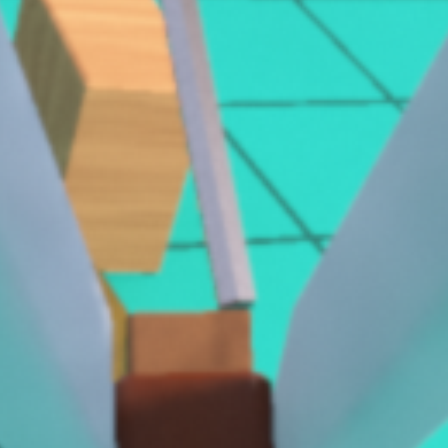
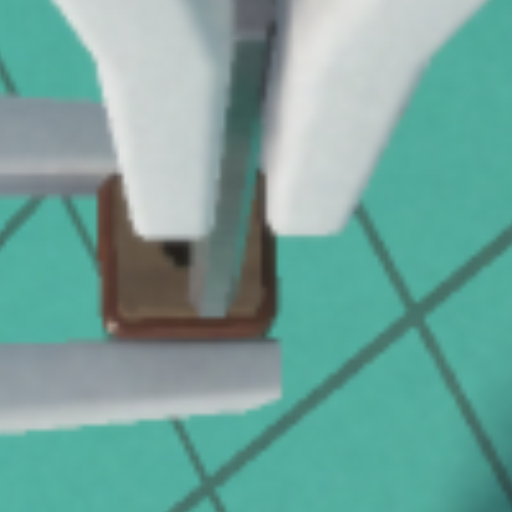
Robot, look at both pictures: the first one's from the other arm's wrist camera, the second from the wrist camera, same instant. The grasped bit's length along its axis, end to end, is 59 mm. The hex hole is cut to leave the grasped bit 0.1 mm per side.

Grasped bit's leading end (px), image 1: (237, 307)
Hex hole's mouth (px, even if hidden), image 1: (186, 328)
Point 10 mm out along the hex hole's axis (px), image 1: (182, 217)
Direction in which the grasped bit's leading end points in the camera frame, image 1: [0.17, 0.97, -0.19]
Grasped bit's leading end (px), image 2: (212, 298)
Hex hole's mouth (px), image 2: (188, 241)
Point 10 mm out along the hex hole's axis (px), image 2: (190, 222)
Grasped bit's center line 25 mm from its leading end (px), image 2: (224, 198)
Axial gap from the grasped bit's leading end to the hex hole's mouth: 2.2 mm
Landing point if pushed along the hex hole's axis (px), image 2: (211, 301)
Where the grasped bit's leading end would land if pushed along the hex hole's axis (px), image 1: (238, 332)

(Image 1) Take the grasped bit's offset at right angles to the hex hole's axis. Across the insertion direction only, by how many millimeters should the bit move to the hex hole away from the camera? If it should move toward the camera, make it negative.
-1.9 mm

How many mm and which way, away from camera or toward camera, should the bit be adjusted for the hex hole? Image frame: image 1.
1.9 mm toward the camera.

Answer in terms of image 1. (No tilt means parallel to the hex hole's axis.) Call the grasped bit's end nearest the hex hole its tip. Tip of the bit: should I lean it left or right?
Left.
